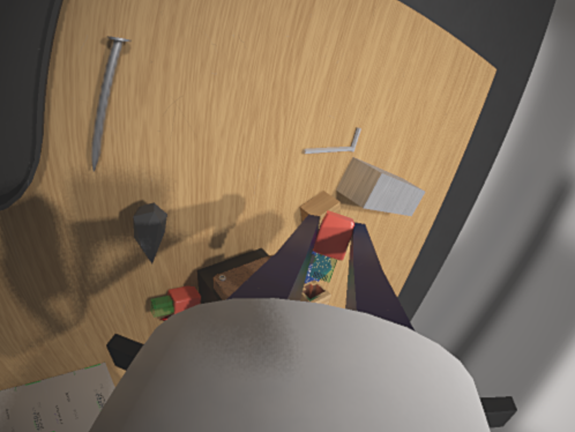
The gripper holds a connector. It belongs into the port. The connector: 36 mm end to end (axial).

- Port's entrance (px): (313, 291)
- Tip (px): (319, 277)
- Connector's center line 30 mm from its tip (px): (336, 227)
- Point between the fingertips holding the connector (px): (335, 225)
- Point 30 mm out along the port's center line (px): (325, 250)
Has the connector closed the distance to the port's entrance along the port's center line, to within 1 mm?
No
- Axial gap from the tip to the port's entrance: 9.5 mm
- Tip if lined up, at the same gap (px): (317, 279)
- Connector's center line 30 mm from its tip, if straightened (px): (332, 233)
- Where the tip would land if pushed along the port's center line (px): (316, 289)
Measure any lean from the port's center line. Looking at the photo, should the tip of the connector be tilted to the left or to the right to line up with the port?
To the right.
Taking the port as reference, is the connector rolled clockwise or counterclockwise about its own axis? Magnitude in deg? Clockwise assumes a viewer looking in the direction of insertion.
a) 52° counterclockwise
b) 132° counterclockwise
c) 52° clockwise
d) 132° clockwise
c
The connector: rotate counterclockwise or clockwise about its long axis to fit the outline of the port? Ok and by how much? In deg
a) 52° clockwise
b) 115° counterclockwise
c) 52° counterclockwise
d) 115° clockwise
c
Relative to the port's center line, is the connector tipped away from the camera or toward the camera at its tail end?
Away
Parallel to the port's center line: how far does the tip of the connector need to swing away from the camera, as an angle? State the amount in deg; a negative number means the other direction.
21
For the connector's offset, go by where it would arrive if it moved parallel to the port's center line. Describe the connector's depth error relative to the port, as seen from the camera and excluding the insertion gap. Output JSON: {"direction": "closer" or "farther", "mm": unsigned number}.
{"direction": "farther", "mm": 1.8}
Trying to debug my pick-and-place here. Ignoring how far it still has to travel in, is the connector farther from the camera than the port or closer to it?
Farther
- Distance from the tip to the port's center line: 2.1 mm
